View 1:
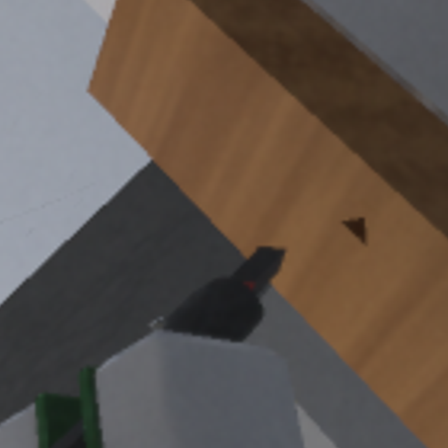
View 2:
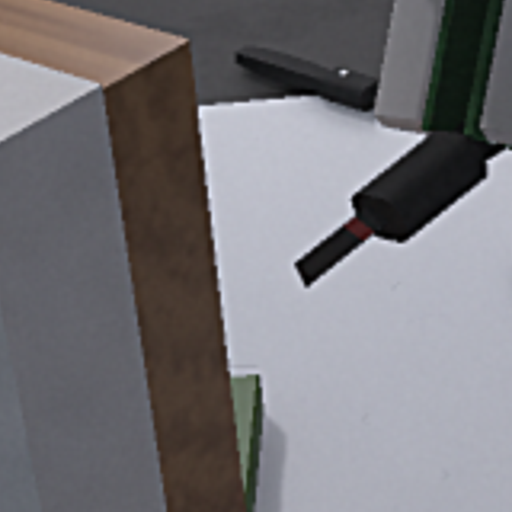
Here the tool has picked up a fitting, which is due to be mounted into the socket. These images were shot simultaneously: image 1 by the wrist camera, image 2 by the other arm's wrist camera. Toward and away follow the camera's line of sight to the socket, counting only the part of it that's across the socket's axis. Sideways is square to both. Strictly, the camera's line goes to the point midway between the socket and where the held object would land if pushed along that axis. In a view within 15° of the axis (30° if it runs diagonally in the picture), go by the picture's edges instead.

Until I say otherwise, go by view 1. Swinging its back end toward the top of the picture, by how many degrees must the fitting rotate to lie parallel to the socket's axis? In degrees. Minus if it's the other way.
10
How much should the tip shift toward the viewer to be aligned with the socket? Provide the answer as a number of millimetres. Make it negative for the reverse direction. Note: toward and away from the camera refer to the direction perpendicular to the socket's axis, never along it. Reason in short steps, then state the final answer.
View 1: tip at (275, 254), socket at (356, 228)
View 2: tip at (304, 277), socket at (162, 324)
Let g be the gap along the axis, d the offset away from view 1's camera, and s the offset downward in view 1
s ≈ -2.4 mm
In view 1 it looks 9.2 mm out along the axis: 0.78 g + 0.63 d + 0.01 s = 9.2
In view 2 it looks 17.0 mm out along the axis: 0.82 g - 0.52 d + 0.25 s = 17.0
Solving: g = 17.2 mm, d = -6.7 mm
Final answer: -6.7
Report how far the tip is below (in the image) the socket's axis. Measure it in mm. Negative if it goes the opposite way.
-2.4
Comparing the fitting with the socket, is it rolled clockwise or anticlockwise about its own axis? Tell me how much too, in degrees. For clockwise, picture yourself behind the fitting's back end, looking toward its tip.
Hard to tell from this view: somewhere between 28 deg clockwise and 7 deg anticlockwise. A closer look or another angle would help.
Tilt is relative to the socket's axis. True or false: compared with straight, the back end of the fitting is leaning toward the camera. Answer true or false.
true
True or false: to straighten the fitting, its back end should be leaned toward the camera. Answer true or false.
false
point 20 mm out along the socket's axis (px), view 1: (244, 297)
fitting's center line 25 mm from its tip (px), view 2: (450, 161)
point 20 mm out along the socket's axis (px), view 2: (272, 247)
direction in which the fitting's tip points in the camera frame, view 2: [-0.73, 0.60, -0.32]
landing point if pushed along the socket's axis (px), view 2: (208, 346)
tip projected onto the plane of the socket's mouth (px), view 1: (375, 194)
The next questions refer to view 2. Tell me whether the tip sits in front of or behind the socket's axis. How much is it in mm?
in front, 5.0 mm
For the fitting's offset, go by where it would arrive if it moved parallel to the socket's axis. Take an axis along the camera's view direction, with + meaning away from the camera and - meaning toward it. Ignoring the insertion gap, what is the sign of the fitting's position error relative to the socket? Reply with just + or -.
-
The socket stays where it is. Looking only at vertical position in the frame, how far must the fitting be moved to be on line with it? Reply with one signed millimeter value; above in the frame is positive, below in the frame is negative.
+5.1 mm
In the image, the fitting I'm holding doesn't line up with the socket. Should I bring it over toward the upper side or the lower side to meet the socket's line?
upper
